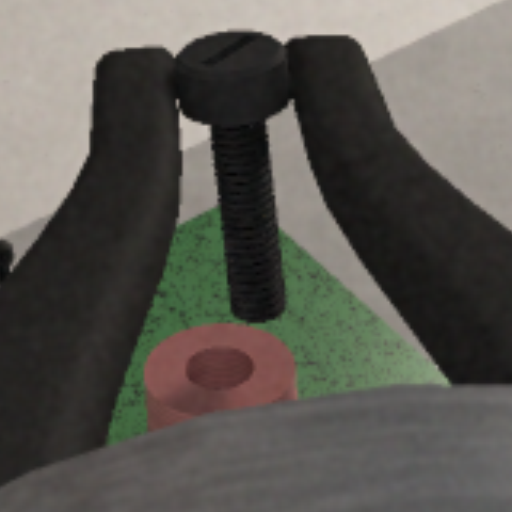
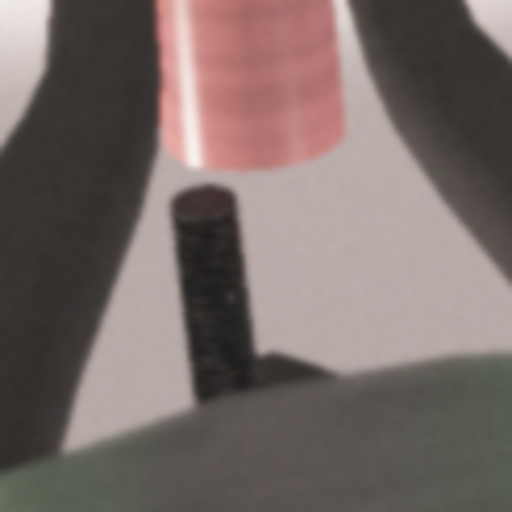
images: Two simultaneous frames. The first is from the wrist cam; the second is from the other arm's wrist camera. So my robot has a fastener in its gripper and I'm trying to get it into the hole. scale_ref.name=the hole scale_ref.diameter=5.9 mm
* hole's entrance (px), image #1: (219,367)
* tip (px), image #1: (258,307)
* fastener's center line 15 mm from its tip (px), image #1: (239,140)
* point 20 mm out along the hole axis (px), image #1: (204,140)
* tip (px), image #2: (202,199)
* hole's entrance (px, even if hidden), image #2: (255,132)
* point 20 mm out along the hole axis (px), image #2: (280,412)
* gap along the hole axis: 3.8 mm
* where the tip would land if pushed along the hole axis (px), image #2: (198,145)
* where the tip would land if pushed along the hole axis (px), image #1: (261,349)
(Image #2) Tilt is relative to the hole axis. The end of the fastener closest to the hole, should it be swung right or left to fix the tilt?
It should be swung right.
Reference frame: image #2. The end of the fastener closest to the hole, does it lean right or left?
It leans left.
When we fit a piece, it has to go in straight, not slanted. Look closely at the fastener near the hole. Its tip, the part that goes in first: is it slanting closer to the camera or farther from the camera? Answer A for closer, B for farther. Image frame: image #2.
A
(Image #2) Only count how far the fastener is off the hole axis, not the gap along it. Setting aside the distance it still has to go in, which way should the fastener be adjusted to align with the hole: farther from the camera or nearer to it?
Farther
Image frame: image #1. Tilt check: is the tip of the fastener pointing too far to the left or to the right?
right
